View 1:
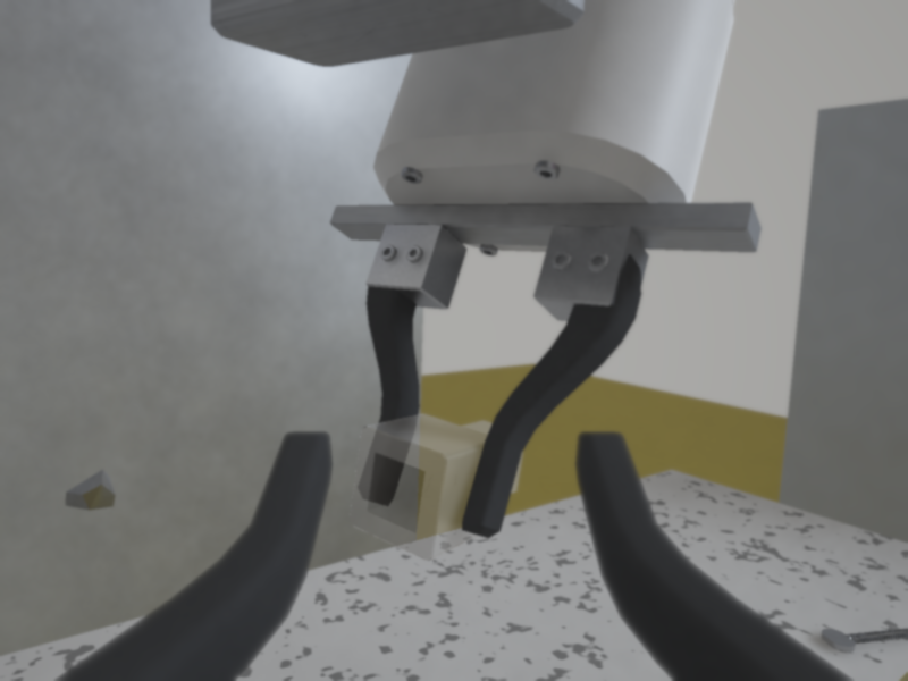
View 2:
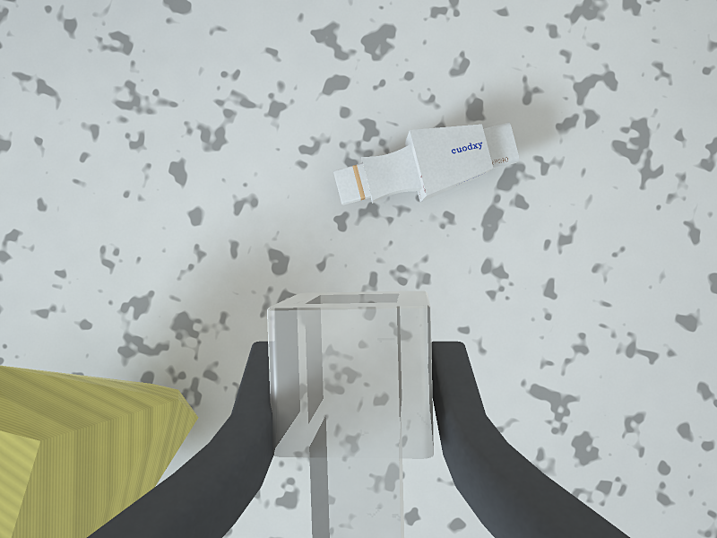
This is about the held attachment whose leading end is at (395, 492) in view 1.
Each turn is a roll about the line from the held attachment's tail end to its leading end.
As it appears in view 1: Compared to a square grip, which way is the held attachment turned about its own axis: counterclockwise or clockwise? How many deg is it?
Clockwise, 6°
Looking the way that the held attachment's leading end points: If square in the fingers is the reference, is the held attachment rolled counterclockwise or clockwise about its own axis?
Counterclockwise
